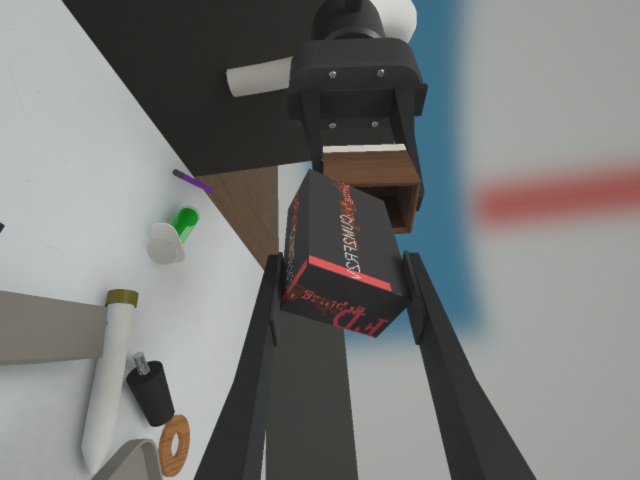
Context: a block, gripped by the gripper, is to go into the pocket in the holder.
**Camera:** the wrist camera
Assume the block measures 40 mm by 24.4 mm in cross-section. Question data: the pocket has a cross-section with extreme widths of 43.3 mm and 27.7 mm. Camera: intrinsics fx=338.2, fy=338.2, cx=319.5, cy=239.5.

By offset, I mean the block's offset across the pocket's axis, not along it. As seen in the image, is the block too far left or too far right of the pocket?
Too far left

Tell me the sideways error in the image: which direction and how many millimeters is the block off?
Left, 17.2 mm

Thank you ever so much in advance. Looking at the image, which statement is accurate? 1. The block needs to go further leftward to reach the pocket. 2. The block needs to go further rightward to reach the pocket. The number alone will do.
2

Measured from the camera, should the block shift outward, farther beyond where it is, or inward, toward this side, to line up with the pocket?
Outward

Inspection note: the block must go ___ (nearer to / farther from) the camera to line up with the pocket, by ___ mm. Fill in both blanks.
Farther from, 17.1 mm

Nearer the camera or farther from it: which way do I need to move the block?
Farther from it.

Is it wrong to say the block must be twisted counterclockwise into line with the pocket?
No

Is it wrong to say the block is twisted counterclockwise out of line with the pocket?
Yes

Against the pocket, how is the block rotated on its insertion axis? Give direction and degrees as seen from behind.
Clockwise 28°

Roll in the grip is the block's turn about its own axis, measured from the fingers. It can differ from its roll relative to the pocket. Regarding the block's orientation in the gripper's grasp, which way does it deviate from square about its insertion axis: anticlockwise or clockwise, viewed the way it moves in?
Clockwise
